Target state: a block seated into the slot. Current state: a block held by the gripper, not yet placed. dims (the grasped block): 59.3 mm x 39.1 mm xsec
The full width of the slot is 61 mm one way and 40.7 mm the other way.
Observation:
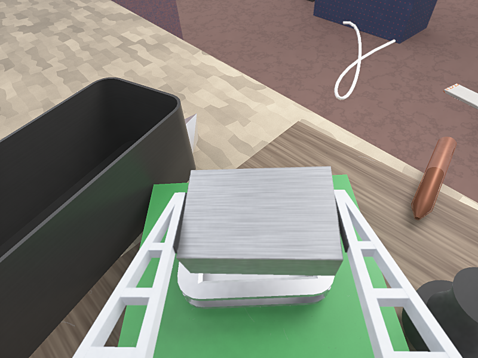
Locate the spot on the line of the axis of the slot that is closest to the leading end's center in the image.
[254, 200]

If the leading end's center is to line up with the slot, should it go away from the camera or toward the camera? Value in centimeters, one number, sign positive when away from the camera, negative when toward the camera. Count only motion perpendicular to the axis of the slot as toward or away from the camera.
+1.70

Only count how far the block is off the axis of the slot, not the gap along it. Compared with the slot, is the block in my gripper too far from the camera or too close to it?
It's too close to the camera.

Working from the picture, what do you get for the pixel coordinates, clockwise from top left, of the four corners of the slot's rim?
[205, 218], [301, 213], [313, 275], [201, 280]

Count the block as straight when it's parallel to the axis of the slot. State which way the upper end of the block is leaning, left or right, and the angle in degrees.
Left, 4 degrees

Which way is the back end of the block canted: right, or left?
It's canted left.

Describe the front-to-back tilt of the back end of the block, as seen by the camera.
Leaning toward the camera

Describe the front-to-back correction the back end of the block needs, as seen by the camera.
Leaning away from the camera

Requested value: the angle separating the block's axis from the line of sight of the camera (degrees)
23

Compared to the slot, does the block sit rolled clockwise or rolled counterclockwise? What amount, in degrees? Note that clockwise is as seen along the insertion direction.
5° clockwise

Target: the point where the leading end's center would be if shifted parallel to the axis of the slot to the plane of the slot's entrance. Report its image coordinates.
[261, 271]

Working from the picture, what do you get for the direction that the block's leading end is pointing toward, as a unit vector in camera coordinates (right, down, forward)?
[0.13, 0.54, 0.83]

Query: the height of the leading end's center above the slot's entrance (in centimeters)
4.26

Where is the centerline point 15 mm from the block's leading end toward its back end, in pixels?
[258, 215]

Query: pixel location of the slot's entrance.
[255, 244]

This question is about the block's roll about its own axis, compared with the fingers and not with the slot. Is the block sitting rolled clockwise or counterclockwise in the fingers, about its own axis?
Clockwise

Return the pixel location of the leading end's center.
[261, 230]
